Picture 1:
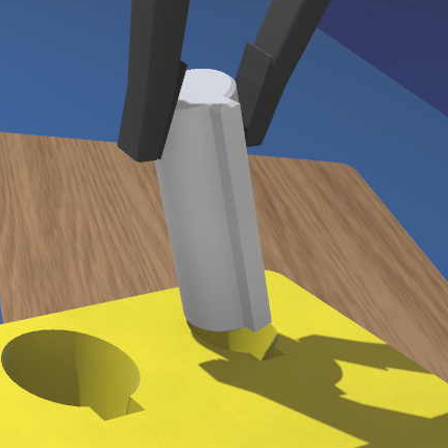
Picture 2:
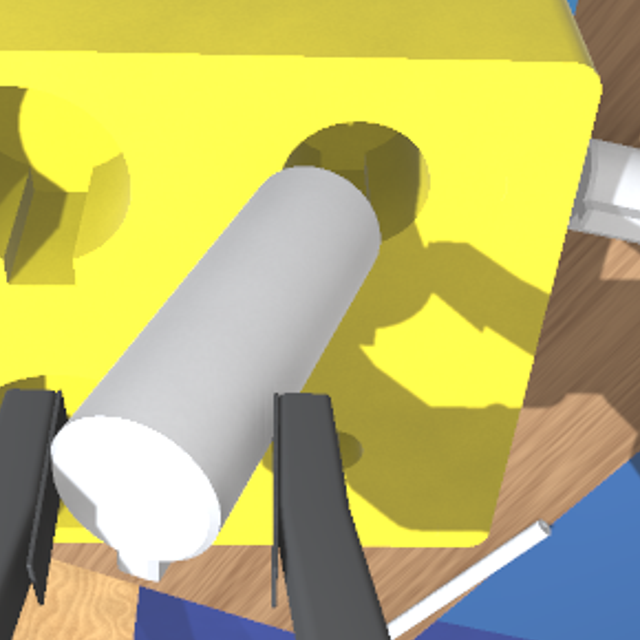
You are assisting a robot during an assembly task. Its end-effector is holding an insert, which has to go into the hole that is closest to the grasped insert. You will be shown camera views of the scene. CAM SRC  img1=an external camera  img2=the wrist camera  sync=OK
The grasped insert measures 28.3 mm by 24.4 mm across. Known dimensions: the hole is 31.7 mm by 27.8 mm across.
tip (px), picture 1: (225, 308)
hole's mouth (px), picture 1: (232, 327)
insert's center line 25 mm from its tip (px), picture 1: (213, 238)
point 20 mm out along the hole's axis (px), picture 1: (247, 269)
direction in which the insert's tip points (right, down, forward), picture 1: [0.25, 0.82, 0.52]
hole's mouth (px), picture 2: (354, 187)
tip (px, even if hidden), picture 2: (316, 226)
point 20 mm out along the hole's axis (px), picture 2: (360, 255)
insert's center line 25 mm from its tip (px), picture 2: (265, 299)
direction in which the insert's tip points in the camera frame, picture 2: [0.35, -0.56, 0.75]
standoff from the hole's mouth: 9 mm
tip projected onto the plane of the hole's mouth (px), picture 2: (315, 195)
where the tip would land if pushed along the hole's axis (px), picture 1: (218, 335)
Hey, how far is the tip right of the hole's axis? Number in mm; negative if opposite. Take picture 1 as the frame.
-3
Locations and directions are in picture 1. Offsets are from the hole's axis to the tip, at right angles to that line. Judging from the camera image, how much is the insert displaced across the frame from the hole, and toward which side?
3 mm toward the left
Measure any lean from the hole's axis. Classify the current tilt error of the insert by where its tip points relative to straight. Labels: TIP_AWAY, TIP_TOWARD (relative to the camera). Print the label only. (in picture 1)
TIP_AWAY
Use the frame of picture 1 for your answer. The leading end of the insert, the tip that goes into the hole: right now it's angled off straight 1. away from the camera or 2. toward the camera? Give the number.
1
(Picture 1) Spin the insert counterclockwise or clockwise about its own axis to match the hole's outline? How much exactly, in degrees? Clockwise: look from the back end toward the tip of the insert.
0°
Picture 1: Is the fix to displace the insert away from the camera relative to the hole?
Yes
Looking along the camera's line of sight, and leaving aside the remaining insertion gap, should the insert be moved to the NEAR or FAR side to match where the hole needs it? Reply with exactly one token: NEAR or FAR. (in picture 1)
FAR
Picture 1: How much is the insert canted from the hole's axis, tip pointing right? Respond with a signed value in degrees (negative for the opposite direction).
18
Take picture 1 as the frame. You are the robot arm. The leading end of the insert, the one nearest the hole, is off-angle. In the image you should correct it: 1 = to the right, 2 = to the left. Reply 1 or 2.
2
